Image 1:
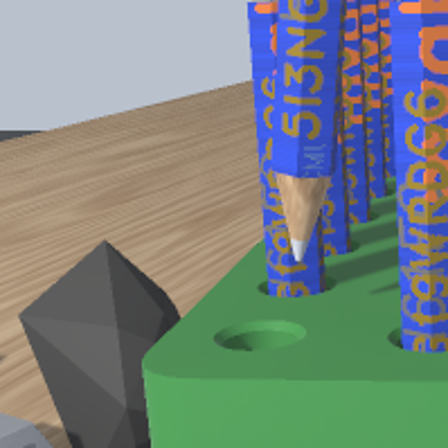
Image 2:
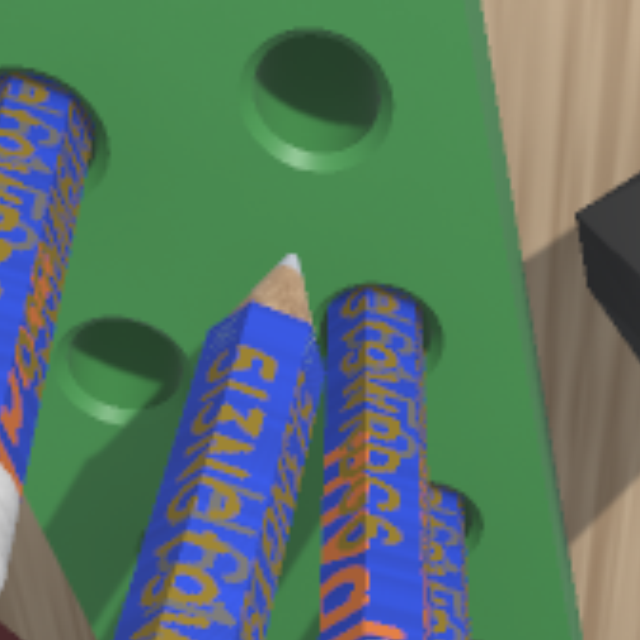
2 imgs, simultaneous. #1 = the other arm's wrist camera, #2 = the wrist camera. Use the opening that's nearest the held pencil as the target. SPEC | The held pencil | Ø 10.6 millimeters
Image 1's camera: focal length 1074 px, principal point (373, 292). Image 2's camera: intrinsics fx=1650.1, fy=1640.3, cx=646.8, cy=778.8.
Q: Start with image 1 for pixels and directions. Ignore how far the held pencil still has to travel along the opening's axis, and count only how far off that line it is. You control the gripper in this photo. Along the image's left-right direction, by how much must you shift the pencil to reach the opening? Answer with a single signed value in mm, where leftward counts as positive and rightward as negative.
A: +6.8 mm
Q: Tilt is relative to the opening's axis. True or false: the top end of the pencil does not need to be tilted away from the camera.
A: False
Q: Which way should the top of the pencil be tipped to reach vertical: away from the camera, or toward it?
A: away
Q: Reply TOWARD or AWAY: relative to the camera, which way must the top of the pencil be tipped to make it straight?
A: AWAY
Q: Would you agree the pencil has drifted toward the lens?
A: No
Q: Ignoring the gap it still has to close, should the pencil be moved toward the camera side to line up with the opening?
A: Yes
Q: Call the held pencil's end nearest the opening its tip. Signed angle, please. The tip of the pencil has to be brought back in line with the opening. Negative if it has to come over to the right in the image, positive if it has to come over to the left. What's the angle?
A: -7°
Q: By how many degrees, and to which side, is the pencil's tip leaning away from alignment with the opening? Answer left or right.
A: 7 degrees, left
